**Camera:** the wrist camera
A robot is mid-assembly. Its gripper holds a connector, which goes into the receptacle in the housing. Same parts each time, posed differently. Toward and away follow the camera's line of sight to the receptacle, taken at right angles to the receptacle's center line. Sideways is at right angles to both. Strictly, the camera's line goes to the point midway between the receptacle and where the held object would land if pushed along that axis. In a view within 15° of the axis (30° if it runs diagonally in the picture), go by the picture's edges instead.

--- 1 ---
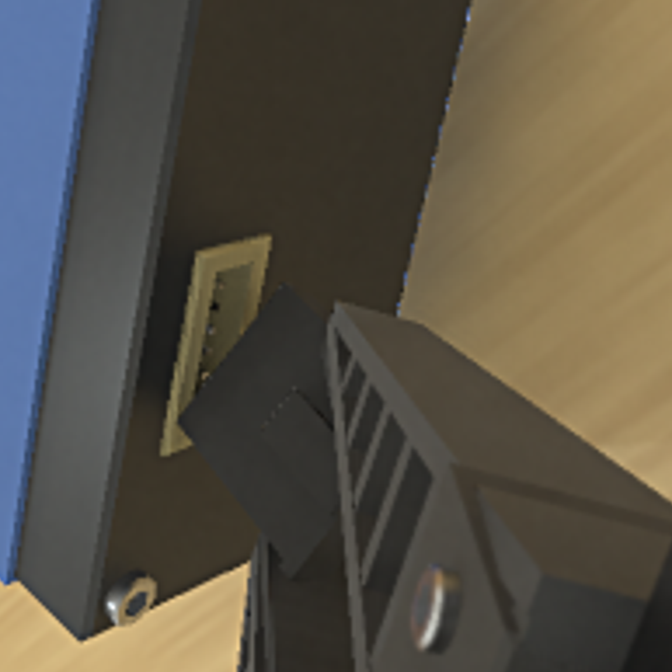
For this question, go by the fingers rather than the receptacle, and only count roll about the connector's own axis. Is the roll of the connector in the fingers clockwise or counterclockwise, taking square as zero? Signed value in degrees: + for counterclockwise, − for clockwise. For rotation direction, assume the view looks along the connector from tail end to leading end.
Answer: -21
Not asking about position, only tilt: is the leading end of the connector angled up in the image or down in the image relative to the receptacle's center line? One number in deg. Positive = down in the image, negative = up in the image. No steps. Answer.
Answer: -11
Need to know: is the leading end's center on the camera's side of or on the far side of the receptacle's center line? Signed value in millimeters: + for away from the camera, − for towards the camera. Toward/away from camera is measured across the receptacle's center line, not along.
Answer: 1.7
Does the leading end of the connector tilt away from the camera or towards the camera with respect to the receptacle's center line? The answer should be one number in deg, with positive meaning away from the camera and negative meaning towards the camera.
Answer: 4
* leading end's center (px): (242,356)
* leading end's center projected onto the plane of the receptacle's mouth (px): (230,347)

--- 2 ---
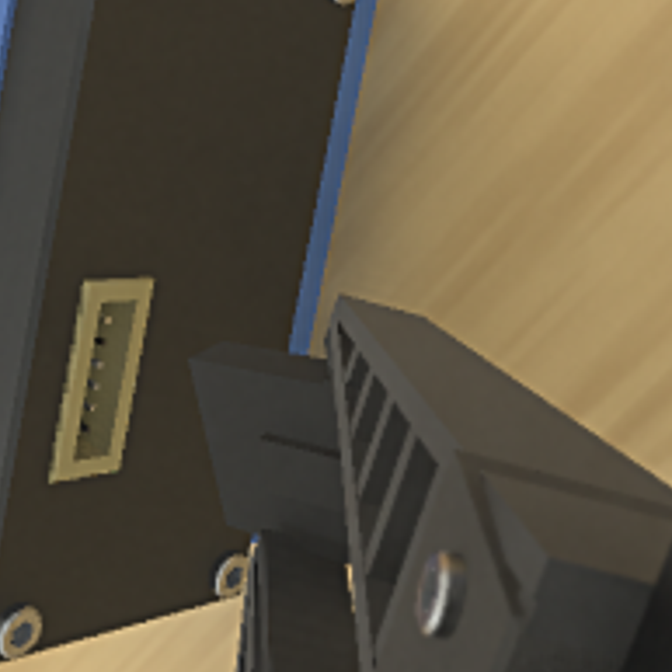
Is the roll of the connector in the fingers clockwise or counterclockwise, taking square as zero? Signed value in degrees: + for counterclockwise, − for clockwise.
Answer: 20
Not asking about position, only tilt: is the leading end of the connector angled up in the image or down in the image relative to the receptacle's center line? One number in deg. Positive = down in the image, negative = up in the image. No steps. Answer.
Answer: 10
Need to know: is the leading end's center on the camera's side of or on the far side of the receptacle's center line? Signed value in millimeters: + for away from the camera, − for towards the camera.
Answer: -1.2
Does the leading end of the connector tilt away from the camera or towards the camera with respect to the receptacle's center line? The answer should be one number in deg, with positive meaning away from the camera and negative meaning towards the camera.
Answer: 10
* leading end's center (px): (223,432)
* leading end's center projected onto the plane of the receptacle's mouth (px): (105,365)

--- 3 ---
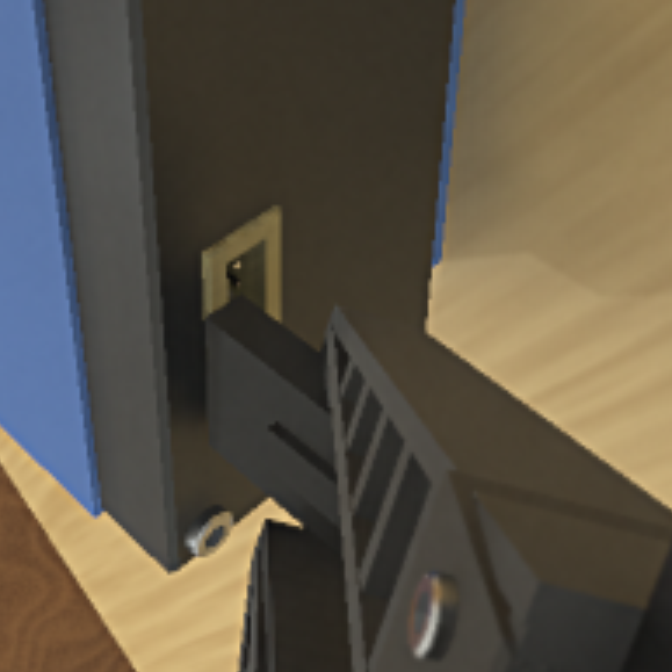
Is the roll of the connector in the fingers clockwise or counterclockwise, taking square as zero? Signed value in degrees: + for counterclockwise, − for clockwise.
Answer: 27
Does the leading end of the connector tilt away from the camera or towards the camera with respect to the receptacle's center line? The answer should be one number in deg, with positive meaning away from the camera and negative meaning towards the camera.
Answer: 1
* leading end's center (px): (223,369)
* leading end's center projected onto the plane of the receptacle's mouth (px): (221,368)

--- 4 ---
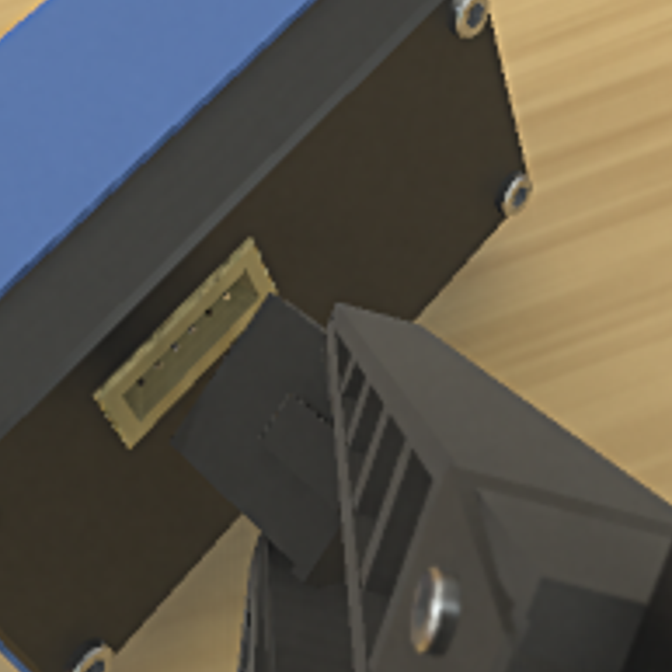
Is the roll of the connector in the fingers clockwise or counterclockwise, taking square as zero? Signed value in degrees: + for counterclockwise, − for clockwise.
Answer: -23
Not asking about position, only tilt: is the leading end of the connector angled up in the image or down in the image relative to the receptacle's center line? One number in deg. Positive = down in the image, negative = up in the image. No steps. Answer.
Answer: -4
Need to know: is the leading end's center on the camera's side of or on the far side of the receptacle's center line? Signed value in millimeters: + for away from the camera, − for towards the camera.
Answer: -0.2
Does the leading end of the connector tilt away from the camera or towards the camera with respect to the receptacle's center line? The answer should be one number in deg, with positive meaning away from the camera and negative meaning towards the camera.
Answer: 4
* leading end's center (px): (231,371)
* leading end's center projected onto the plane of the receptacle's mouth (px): (192,344)
